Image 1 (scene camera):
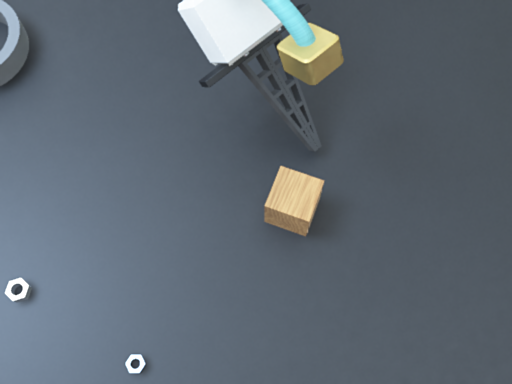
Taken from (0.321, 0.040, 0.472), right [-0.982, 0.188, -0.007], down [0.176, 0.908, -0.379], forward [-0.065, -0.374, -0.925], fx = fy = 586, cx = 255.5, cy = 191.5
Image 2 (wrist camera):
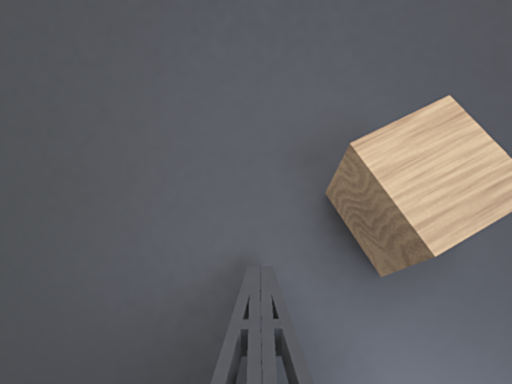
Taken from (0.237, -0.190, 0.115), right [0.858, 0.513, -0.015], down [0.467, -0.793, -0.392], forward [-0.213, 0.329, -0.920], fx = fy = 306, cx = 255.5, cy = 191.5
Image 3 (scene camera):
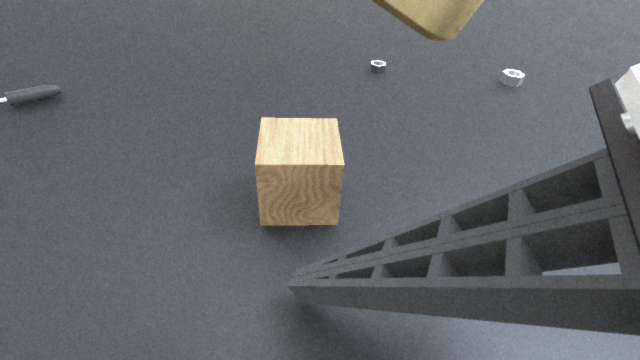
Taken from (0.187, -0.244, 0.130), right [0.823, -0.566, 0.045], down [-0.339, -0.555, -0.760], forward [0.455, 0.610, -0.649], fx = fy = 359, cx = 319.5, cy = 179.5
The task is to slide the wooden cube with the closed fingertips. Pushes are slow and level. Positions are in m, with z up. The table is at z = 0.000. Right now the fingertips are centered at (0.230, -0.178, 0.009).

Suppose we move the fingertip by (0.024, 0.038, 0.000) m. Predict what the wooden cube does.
It slides along with almost no turn.

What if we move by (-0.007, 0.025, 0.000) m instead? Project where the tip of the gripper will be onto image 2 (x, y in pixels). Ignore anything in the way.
(278, 209)

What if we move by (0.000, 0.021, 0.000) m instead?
(290, 225)

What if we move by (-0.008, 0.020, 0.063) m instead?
(278, 103)

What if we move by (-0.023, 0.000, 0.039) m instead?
(176, 205)

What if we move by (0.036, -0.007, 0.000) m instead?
(350, 361)
